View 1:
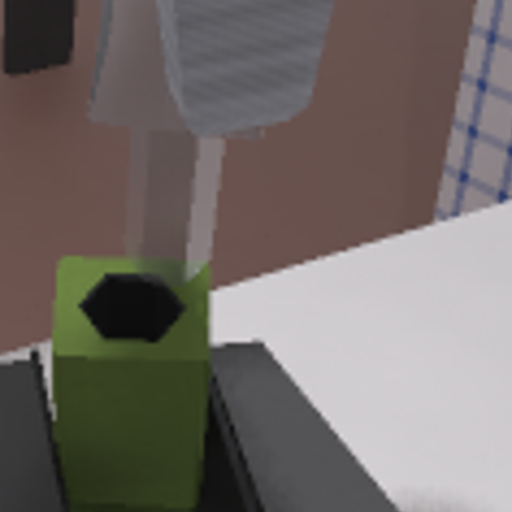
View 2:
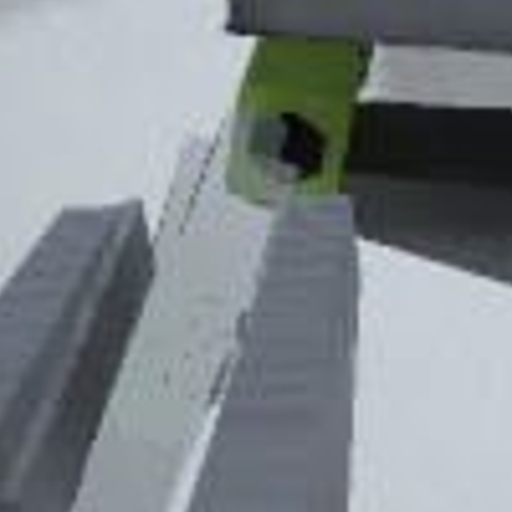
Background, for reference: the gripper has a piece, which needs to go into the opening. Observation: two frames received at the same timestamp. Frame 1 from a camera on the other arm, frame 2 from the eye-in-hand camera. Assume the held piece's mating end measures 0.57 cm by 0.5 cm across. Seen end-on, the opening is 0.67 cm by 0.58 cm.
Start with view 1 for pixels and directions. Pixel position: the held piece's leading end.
(165, 262)
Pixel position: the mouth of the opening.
(131, 306)
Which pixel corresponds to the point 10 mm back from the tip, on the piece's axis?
(175, 151)
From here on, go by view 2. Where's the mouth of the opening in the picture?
(287, 149)
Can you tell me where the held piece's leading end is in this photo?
(255, 128)
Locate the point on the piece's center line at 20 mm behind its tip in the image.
(214, 243)
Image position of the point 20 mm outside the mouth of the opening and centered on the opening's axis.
(252, 272)
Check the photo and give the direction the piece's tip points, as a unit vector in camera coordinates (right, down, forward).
[0.00, -0.41, 0.91]
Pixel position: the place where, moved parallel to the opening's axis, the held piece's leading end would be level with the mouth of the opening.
(257, 120)
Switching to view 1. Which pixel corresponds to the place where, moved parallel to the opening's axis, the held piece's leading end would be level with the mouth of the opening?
(164, 279)
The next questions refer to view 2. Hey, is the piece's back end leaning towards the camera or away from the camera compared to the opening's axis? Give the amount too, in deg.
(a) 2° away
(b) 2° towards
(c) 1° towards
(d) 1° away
b
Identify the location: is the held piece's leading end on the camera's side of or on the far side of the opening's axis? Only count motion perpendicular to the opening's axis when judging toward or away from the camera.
Camera's side
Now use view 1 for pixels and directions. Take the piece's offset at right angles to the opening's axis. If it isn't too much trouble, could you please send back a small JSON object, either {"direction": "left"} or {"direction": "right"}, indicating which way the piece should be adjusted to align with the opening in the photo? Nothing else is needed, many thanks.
{"direction": "left"}
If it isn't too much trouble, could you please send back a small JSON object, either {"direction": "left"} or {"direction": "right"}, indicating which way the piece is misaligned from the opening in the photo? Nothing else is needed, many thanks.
{"direction": "right"}
